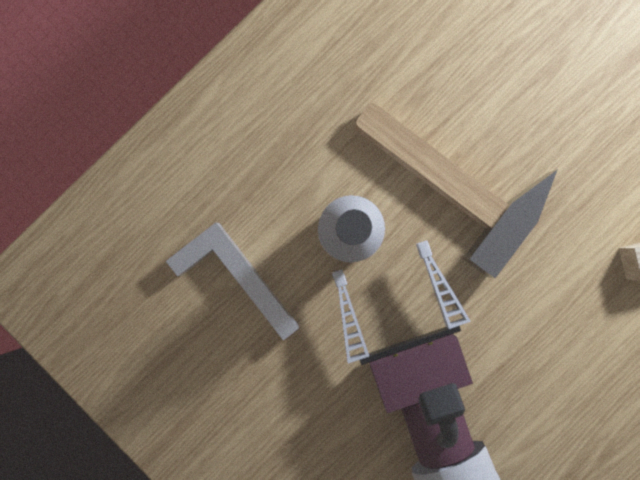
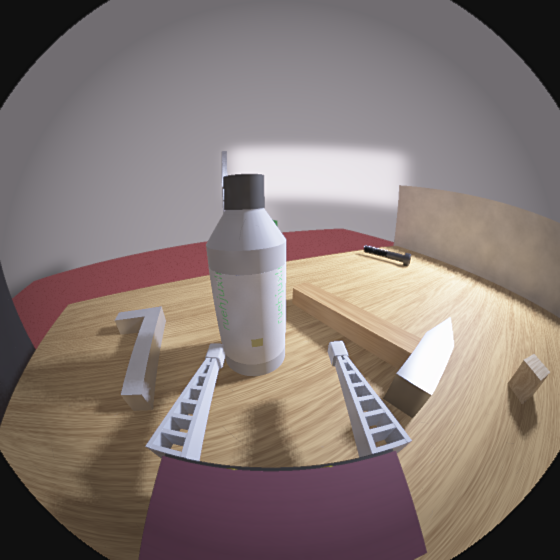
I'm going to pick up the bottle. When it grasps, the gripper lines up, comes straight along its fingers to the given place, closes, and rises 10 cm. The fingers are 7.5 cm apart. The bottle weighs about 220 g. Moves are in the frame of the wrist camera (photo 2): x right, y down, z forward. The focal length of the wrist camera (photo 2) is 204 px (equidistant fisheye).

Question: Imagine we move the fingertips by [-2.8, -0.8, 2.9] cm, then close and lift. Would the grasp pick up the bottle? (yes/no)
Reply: yes

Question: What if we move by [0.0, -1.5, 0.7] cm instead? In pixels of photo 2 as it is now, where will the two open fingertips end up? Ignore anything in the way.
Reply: [226, 326] and [326, 324]

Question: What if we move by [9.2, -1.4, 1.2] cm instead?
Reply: [346, 326] and [420, 318]

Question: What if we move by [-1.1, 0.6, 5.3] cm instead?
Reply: [228, 336] and [304, 336]

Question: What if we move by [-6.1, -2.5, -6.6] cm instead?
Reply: [89, 327] and [213, 342]
